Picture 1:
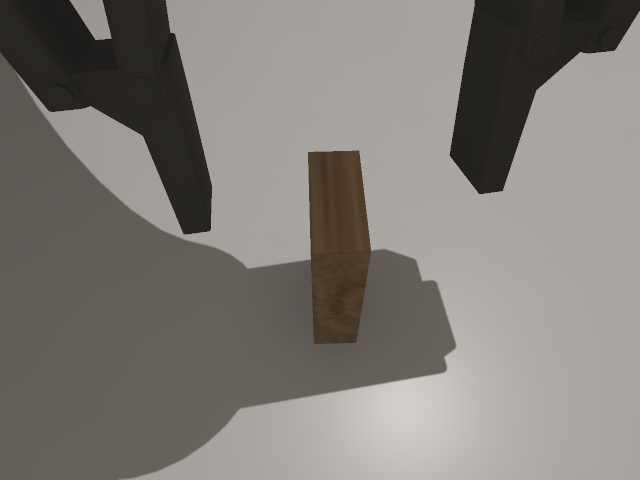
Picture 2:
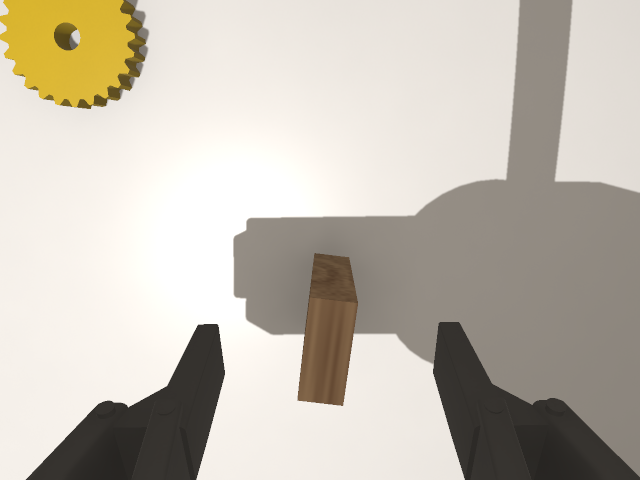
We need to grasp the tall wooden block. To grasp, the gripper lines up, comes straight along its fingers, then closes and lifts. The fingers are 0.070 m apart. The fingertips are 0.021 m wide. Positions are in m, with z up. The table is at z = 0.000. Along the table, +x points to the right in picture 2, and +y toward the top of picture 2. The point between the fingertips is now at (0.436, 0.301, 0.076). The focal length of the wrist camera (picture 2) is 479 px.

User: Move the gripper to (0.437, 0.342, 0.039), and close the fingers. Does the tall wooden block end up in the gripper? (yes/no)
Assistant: no

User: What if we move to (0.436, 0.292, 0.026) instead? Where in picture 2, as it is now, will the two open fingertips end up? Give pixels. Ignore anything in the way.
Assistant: (247, 319) and (408, 317)

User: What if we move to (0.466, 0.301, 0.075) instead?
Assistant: (312, 348) and (524, 346)

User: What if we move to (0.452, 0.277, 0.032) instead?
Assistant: (282, 358) and (446, 357)
